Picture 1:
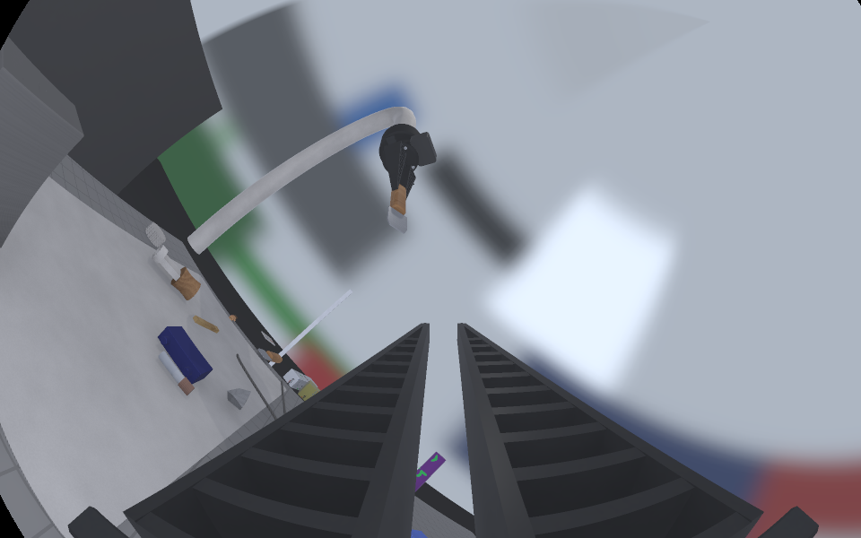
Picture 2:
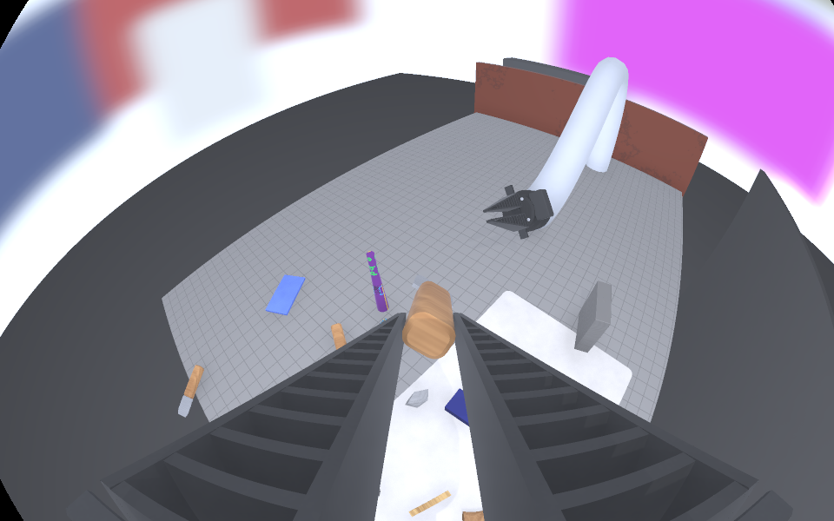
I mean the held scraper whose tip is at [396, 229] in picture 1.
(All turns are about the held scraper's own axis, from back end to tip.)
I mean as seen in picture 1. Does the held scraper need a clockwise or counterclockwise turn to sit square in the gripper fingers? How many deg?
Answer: 31° clockwise
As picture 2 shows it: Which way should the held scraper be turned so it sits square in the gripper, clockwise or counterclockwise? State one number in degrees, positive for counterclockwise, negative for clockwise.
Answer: 31
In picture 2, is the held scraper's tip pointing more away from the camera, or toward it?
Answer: away
